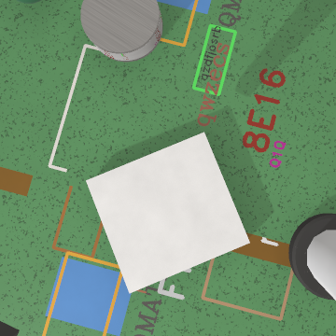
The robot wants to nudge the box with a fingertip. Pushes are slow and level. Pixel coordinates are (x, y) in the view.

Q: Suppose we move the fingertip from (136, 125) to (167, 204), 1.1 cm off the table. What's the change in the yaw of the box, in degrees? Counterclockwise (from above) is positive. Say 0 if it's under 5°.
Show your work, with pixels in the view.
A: In the view, it goes mostly down.
The center of mass is at (168, 210).
The push's line passes through the center of mass.
Pushing down, through the center of mass, slides it with almost no turn.
Answer: 0
